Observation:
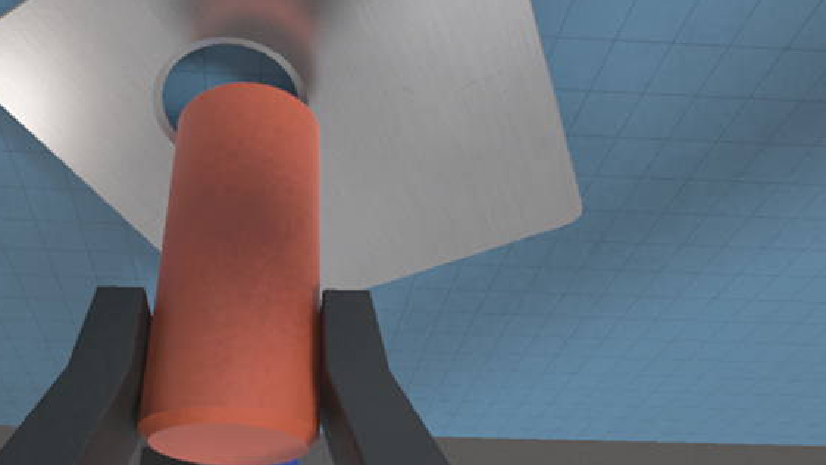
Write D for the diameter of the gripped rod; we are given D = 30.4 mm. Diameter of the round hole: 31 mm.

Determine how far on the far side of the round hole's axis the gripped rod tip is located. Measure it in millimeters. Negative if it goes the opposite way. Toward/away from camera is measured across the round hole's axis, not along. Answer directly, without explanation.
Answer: -1.9
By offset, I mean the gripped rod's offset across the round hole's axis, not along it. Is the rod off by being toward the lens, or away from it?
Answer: Toward the lens, 1.9 mm.
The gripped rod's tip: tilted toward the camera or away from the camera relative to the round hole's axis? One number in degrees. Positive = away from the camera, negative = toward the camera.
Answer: -9.0
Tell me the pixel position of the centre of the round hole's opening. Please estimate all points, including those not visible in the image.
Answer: (230, 108)
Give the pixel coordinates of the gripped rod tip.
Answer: (249, 130)
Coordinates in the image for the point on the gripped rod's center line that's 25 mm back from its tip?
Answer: (243, 226)
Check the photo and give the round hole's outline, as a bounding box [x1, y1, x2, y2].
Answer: [161, 46, 298, 161]
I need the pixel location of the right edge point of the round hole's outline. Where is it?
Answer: (298, 115)
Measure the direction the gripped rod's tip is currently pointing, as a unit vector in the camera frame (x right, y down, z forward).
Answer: [0.02, -0.89, 0.46]
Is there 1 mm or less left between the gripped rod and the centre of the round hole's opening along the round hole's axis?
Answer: No
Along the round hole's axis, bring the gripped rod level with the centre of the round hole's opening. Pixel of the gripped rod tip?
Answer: (251, 103)
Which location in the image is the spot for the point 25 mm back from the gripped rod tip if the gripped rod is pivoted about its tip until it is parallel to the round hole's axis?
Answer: (245, 213)
